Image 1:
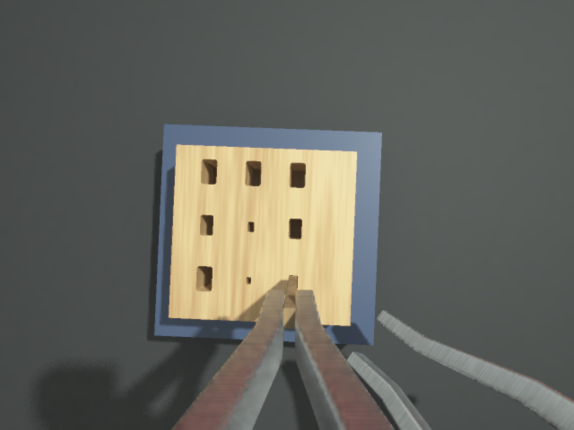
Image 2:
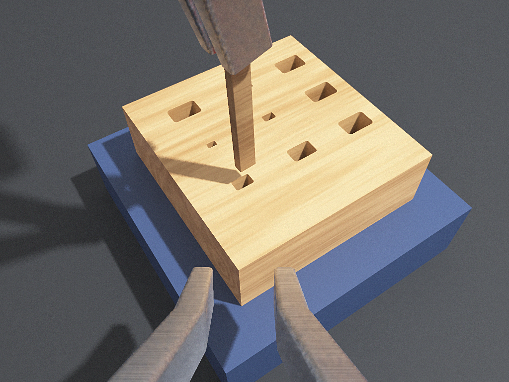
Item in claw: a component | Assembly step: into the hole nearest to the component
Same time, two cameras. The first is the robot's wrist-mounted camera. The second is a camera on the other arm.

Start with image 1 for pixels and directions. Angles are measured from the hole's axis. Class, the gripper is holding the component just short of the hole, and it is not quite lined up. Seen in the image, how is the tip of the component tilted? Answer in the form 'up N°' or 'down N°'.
up 2.3°
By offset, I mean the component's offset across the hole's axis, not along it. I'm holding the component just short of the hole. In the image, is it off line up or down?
up
